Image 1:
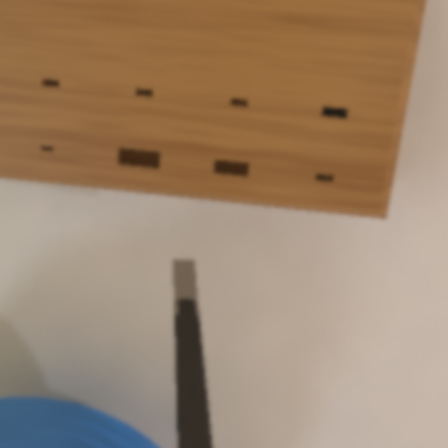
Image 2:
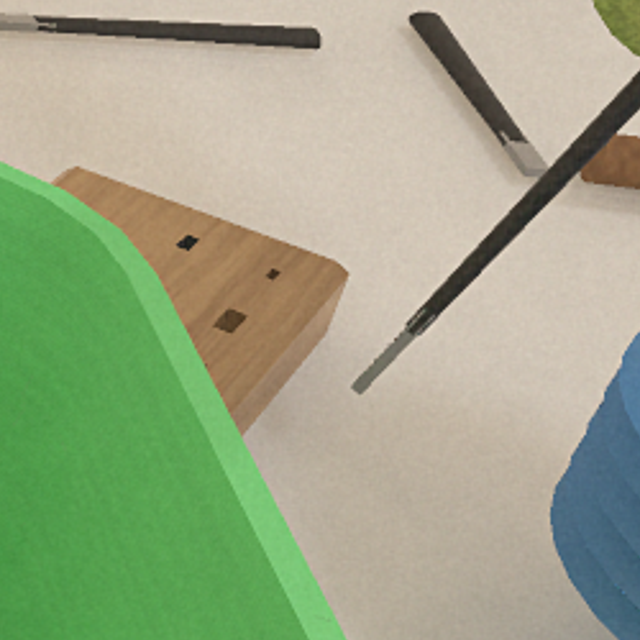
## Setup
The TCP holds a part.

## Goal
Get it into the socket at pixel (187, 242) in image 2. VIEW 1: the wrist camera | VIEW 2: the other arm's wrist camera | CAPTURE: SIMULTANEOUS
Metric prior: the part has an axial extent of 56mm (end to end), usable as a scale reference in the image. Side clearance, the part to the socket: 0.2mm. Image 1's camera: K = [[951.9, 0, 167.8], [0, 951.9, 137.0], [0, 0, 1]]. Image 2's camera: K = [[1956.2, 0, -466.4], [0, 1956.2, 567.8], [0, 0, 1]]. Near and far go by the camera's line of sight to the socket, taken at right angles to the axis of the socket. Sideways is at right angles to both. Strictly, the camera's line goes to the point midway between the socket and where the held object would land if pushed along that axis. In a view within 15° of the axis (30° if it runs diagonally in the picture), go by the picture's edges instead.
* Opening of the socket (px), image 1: (334, 112)
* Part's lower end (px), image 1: (183, 262)
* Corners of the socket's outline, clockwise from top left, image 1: (322, 105), (348, 108), (346, 119), (320, 116)
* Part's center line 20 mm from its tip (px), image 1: (189, 361)
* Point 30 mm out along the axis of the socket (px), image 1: (359, 186)
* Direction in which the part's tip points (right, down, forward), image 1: [-0.03, -0.62, 0.78]
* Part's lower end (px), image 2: (358, 386)
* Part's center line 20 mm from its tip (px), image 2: (489, 248)
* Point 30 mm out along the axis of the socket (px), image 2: (265, 9)
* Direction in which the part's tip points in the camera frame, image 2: [-0.41, 0.65, 0.64]
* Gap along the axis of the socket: 1.4 mm
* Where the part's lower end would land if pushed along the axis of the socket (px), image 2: (354, 397)
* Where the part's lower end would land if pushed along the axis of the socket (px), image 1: (184, 258)

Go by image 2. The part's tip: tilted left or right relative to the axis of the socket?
Left

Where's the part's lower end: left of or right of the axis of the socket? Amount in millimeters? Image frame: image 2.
23.4 mm right

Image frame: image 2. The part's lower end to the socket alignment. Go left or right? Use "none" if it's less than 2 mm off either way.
Left

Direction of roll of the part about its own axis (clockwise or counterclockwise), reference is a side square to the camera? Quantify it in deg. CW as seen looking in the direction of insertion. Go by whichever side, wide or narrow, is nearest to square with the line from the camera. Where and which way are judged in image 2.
Hard to tell from this view: somewhere between 20° clockwise and 14° counterclockwise. A closer look or another angle would help.

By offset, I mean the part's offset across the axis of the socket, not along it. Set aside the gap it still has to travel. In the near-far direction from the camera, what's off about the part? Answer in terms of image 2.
It's too near the camera.

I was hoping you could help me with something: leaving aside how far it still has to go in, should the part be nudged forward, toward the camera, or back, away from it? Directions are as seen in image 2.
back

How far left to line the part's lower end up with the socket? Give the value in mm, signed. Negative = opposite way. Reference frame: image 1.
-25.2

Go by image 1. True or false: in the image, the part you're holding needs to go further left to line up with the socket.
False
